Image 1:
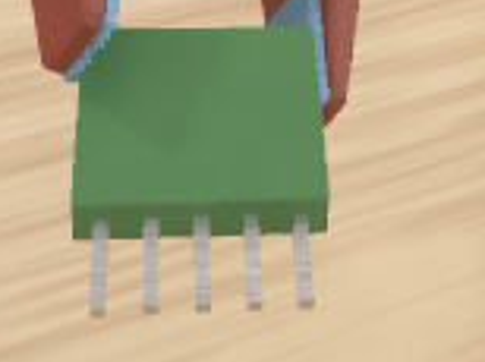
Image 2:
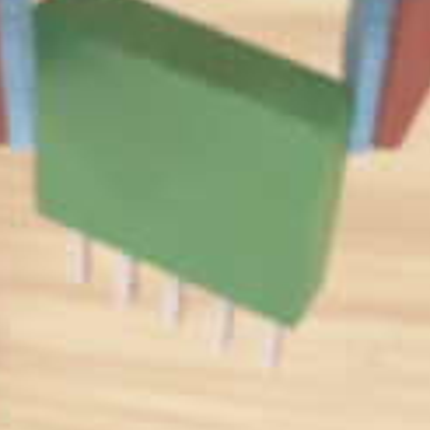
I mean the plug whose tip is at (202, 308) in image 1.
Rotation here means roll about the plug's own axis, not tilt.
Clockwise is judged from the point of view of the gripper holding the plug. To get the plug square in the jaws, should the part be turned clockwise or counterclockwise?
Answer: counterclockwise

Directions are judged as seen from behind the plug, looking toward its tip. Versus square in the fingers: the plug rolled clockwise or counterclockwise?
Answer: clockwise

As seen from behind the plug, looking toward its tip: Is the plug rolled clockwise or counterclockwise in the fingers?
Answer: clockwise
